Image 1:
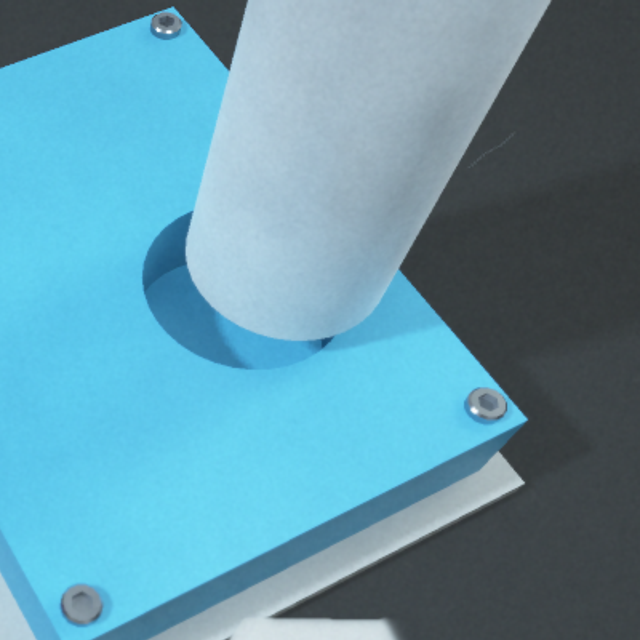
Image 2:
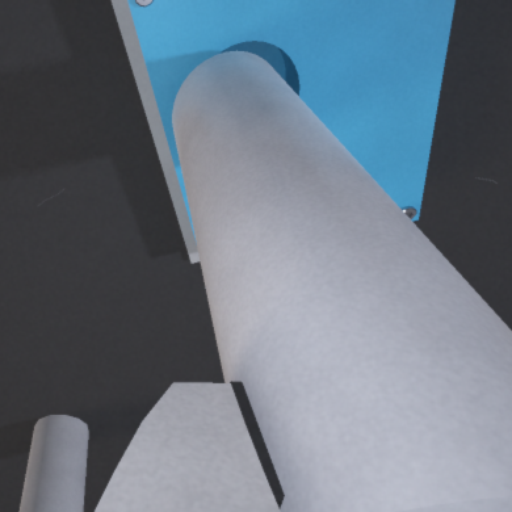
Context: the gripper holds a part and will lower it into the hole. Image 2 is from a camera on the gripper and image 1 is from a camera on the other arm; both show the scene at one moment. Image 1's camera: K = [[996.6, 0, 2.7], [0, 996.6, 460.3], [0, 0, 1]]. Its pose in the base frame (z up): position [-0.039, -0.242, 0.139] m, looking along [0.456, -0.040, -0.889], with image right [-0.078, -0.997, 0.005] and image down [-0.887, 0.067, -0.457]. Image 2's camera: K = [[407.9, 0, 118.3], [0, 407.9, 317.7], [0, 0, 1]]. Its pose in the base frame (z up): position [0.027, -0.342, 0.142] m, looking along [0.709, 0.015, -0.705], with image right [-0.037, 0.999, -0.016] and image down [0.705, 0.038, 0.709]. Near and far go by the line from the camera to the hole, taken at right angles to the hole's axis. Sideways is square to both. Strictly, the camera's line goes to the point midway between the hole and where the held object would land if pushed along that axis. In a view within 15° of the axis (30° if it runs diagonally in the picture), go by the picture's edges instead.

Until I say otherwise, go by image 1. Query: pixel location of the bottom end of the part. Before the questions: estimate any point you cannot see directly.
[285, 257]
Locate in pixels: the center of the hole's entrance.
[244, 282]
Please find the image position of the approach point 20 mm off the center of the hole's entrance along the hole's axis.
[270, 212]
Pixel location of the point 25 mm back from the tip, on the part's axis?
[325, 160]
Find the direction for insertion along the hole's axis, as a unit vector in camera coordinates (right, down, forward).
[-0.01, 0.46, 0.89]
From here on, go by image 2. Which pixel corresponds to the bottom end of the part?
[226, 113]
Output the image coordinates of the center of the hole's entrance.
[241, 106]
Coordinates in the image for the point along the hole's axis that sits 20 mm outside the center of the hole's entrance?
[254, 127]
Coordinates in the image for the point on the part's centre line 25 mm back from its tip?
[239, 142]
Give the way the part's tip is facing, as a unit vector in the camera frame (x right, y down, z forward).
[0.02, -0.71, 0.71]
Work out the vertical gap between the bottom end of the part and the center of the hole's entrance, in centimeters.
0.6 cm
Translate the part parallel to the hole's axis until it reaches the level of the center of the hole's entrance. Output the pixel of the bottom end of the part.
[223, 107]
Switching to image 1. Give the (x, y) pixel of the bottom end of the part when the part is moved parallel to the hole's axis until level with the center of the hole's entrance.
[277, 277]
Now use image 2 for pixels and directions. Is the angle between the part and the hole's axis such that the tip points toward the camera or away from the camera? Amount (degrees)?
0.0°
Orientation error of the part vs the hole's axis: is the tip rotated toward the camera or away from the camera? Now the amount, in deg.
0.0°
